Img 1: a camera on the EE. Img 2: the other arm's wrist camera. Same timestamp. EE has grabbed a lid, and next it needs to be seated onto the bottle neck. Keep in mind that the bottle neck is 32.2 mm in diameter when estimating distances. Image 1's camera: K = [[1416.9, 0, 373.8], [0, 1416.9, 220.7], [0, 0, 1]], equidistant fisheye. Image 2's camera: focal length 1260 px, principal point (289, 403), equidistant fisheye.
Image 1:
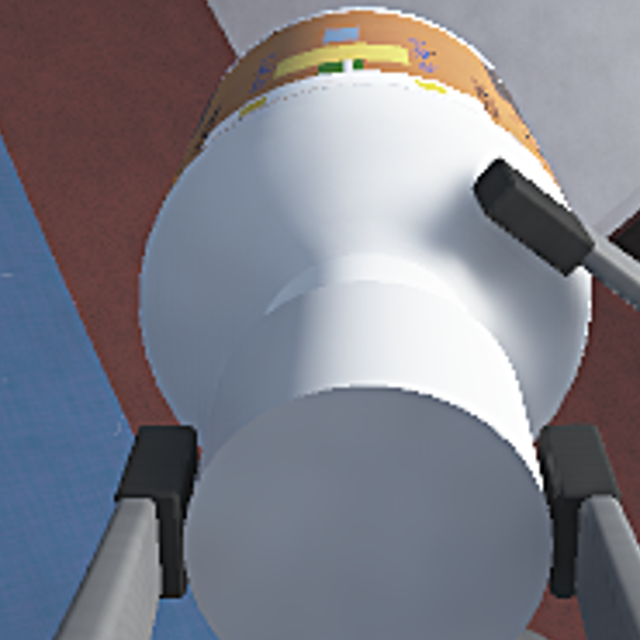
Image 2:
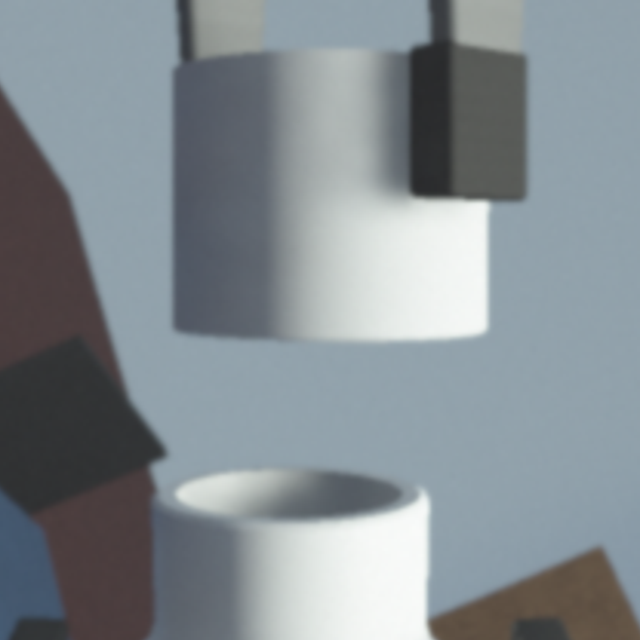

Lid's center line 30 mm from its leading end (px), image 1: (368, 552)
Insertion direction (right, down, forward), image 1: [-0.02, -0.29, 0.96]
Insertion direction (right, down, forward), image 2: [0.00, 0.99, 0.15]
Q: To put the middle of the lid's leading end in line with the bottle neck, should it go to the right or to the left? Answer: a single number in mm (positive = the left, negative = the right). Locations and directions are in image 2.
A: 4.6
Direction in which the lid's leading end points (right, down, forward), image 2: [0.00, 0.99, 0.13]
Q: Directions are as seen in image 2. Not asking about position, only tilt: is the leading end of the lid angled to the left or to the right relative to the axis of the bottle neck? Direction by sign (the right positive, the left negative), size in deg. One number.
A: 0
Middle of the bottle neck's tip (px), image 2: (289, 492)
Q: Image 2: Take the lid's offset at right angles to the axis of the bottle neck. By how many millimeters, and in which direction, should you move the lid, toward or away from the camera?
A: 4.1 mm toward the camera
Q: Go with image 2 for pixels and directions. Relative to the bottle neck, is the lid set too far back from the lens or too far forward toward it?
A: Too far back from the lens, 4.1 mm.
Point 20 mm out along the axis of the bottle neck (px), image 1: (370, 475)
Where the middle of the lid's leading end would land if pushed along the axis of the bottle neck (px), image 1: (366, 364)
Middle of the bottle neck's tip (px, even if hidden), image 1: (367, 406)
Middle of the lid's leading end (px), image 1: (368, 425)
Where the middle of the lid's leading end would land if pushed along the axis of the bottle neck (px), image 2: (328, 485)
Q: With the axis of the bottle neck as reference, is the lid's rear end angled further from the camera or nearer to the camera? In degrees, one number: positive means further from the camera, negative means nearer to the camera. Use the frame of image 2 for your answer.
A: 1
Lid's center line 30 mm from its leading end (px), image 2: (328, 76)
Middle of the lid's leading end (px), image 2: (329, 328)
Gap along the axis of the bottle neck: 18.9 mm
